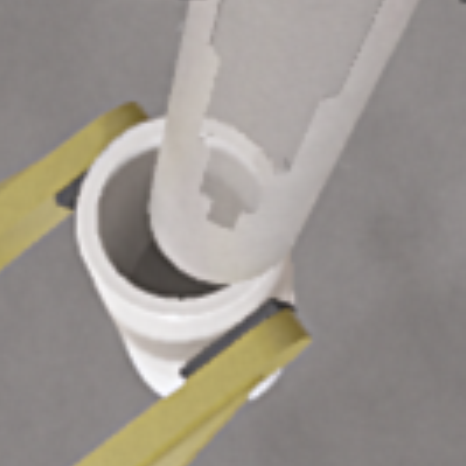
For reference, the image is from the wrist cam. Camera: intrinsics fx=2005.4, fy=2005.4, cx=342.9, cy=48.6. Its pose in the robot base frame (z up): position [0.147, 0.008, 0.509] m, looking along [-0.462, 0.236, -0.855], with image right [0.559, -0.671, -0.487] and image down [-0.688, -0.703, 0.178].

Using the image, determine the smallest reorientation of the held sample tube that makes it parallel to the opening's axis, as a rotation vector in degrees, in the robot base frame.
[-4, -5, 3]
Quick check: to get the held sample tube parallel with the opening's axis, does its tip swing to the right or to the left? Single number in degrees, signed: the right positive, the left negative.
8
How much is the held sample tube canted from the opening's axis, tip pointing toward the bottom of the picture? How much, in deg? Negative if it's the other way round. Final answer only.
0
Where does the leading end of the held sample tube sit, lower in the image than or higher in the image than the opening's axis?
Lower
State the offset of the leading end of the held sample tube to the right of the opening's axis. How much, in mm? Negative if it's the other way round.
6
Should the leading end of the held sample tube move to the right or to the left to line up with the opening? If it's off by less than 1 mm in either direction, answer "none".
Left
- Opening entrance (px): (182, 215)
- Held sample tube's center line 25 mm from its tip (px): (246, 151)
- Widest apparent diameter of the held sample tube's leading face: 137 px
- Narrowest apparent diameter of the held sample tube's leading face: 132 px
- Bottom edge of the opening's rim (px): (180, 300)
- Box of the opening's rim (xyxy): [95, 132, 269, 300]
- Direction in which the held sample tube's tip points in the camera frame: [-0.14, 0.32, 0.94]
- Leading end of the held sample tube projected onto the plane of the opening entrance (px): (229, 236)
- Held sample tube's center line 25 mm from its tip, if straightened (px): (214, 149)
